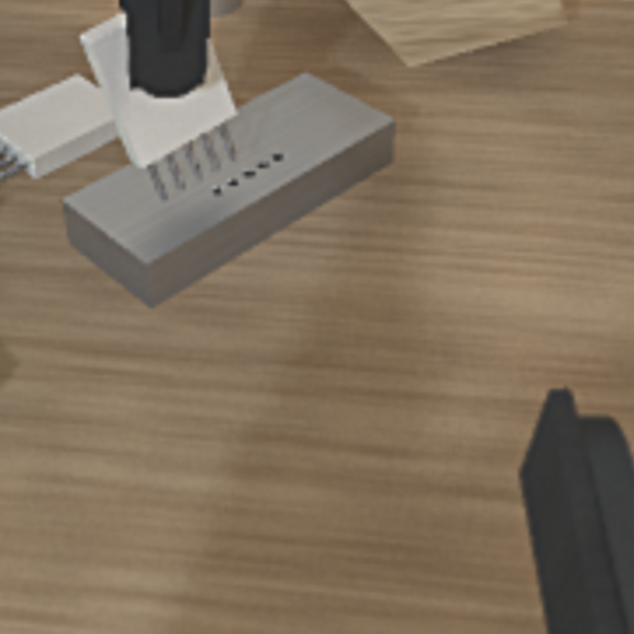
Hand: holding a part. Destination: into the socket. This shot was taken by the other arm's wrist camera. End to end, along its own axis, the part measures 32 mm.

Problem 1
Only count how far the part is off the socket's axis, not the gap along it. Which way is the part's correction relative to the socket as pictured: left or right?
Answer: Right
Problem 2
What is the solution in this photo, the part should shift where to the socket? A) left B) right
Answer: B
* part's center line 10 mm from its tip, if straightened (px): (196, 129)
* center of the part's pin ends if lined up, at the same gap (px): (248, 158)
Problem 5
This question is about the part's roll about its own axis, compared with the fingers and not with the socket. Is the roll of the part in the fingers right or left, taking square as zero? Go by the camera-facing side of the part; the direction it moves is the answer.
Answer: right
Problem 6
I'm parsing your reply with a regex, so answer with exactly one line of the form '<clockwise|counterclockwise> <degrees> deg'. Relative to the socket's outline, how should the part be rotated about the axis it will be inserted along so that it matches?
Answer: counterclockwise 10 deg
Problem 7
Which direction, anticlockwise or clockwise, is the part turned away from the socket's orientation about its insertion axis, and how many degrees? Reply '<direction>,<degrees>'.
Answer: clockwise,10
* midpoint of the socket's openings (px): (248, 173)
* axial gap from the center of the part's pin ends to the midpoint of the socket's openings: 3 mm
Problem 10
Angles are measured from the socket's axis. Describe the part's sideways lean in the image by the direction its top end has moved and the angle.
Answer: Left, 15°
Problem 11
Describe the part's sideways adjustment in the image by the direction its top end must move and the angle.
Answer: Right, 15°
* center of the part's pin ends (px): (199, 178)
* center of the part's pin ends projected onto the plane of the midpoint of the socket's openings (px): (200, 193)
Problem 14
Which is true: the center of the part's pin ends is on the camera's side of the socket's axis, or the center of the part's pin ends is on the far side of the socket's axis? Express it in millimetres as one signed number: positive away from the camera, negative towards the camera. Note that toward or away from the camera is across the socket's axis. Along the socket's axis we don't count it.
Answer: -5
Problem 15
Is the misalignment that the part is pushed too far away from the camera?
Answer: No
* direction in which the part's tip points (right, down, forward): [0.29, 0.82, 0.50]
